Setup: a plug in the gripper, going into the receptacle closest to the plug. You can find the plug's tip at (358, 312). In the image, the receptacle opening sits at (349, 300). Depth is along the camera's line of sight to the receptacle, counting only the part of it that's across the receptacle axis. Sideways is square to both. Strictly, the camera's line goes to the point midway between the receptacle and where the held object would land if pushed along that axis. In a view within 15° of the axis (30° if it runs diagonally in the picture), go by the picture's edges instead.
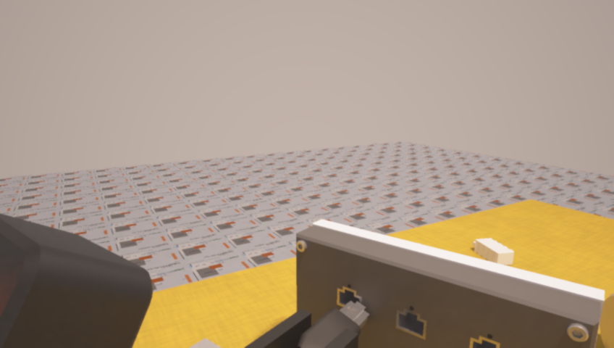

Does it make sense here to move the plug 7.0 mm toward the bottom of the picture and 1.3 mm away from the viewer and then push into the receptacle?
No. That move goes the wrong way. Tilt the plug's rear end 2.0° away from the viewer, pivoting on its tip. Twist it 19.5° anticlockwise, as seen from its rear end. Shift the plug 7.0 mm toward the top of the picture and 1.3 mm away from the viewer. Then push it straight in.
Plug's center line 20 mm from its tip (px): (338, 331)
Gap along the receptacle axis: 1.3 mm
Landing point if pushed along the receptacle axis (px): (359, 310)
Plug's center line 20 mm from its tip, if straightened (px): (336, 330)
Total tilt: 2.7°
